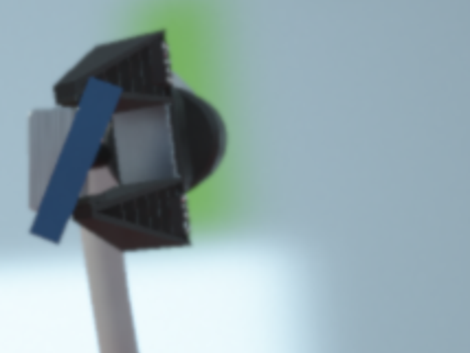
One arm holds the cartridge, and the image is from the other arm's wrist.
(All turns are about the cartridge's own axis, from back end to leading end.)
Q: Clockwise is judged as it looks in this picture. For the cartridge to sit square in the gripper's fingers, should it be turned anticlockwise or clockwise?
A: anticlockwise
